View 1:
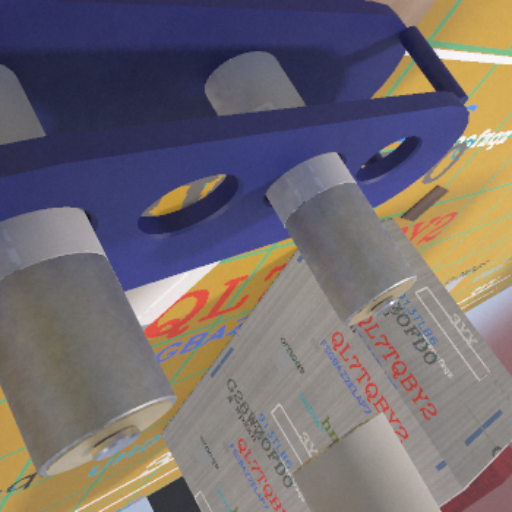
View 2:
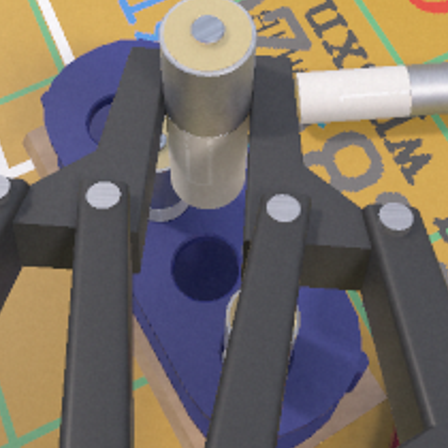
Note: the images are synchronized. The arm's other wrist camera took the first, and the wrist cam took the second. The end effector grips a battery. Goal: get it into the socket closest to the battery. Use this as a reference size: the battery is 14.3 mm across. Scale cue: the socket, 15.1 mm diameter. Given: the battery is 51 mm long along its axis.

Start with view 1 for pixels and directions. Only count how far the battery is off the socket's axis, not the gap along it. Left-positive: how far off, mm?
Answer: -2 mm
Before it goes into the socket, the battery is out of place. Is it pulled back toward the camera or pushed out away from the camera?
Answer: Pushed out
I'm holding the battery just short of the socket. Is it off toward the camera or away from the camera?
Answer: It's off away from the camera.
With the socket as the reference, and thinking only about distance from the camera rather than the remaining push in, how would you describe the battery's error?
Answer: Further from the camera than the target
